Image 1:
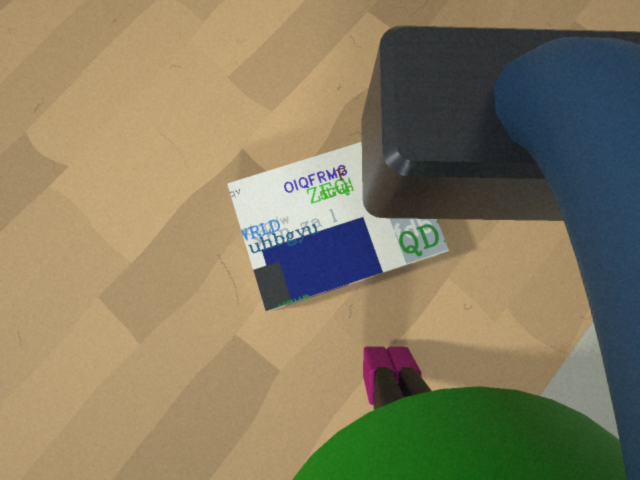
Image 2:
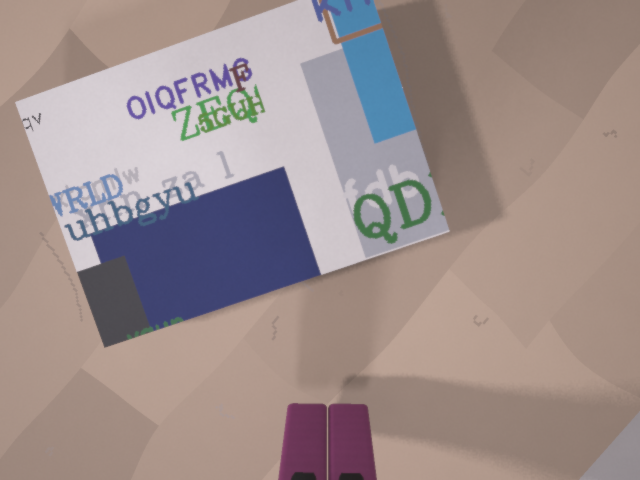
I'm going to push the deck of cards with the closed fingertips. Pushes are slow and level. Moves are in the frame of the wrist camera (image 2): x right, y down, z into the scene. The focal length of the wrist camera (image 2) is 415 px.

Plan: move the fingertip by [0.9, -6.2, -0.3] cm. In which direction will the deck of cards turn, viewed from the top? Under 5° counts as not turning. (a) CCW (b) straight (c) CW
a

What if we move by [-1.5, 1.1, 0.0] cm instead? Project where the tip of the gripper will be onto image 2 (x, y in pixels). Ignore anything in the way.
[267, 470]

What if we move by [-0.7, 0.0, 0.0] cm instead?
[299, 425]
